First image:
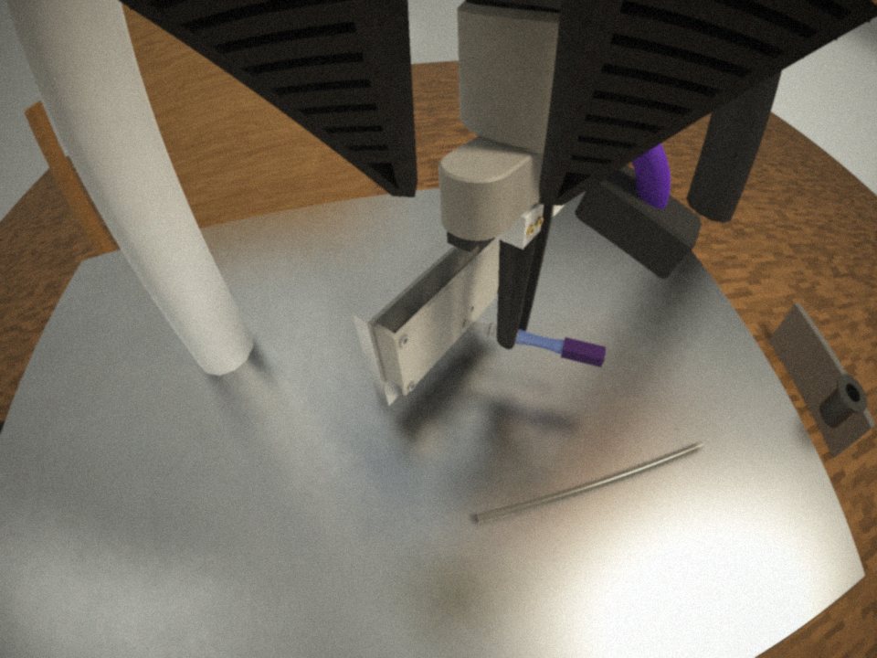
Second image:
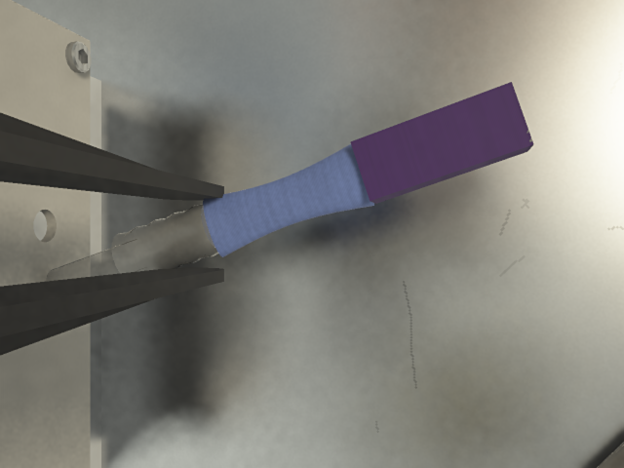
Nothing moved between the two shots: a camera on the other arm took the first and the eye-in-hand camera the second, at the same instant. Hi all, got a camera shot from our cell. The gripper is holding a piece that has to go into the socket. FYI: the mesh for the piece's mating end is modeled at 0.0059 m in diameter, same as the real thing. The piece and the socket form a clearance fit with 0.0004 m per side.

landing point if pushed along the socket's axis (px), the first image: x=461, y=321
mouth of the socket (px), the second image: x=45, y=225
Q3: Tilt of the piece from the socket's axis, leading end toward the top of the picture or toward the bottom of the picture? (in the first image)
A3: down
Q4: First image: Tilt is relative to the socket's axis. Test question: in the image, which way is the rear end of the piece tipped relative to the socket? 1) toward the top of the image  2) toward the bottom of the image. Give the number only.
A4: 1
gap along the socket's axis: 2 mm
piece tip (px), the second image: x=56, y=283
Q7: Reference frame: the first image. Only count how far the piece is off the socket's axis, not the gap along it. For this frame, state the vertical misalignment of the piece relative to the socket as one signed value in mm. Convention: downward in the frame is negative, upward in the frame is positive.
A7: -9 mm
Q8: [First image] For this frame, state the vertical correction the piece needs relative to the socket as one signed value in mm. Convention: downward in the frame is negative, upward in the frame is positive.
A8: +9 mm
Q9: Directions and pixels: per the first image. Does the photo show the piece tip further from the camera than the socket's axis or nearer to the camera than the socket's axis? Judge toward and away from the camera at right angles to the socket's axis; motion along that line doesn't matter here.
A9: nearer
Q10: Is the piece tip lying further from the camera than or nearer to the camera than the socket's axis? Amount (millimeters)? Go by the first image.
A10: 7 mm nearer
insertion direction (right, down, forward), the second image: [-0.97, 0.00, 0.25]
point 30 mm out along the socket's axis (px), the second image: x=182, y=225
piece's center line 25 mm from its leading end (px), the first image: x=501, y=332
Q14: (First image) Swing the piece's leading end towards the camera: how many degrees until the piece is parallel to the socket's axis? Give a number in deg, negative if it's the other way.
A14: -12
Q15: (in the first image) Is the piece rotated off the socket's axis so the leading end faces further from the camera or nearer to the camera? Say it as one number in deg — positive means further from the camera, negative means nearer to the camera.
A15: -12
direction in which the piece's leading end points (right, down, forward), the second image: [-0.92, 0.31, 0.23]
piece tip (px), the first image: x=464, y=323
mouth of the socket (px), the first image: x=471, y=310
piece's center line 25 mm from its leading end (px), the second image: x=165, y=244
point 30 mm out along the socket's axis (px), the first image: x=510, y=330
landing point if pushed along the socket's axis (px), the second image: x=46, y=283
